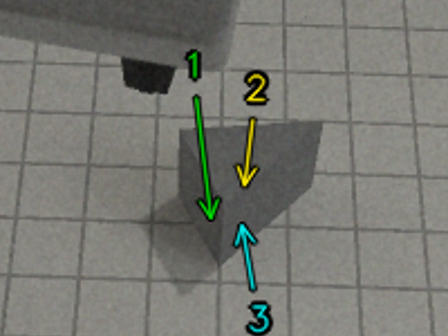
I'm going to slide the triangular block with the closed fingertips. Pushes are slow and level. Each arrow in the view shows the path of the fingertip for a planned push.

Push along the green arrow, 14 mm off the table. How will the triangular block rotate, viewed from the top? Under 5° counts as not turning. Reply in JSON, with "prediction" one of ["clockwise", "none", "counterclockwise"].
{"prediction": "counterclockwise"}

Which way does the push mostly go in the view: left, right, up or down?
down

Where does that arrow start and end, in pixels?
From [196, 97] to [211, 218]
